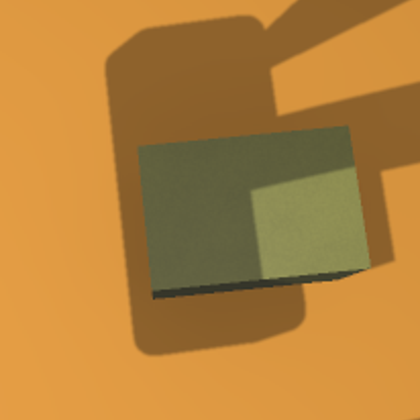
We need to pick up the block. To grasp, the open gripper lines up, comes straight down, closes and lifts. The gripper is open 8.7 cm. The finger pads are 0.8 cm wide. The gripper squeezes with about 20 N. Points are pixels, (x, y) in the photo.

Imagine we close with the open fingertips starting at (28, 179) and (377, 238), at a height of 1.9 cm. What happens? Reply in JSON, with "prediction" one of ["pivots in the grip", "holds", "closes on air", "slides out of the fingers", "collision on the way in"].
{"prediction": "holds"}
